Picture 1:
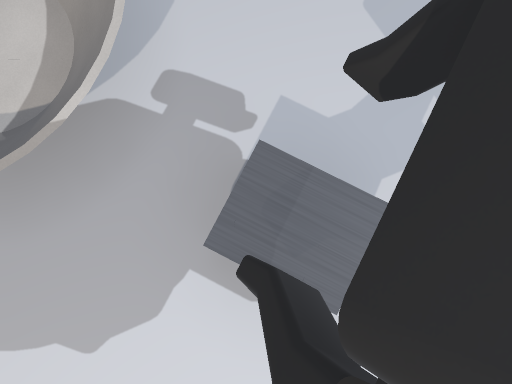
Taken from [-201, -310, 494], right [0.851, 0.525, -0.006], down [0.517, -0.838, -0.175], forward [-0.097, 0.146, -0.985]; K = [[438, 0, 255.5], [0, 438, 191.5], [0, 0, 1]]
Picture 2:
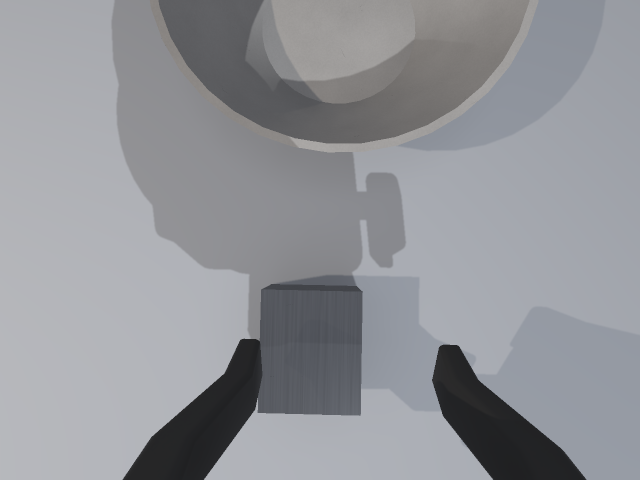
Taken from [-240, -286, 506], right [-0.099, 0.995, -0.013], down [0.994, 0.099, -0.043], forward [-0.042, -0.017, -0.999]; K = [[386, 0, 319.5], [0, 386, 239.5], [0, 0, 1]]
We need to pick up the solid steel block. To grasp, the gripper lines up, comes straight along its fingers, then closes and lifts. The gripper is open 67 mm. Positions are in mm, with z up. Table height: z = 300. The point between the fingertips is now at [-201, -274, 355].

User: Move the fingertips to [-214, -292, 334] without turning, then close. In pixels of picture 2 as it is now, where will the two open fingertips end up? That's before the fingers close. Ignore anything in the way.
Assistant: [231, 311] and [382, 315]

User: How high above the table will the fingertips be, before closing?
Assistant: 34 mm

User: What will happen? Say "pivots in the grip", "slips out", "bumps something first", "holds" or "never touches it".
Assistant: holds
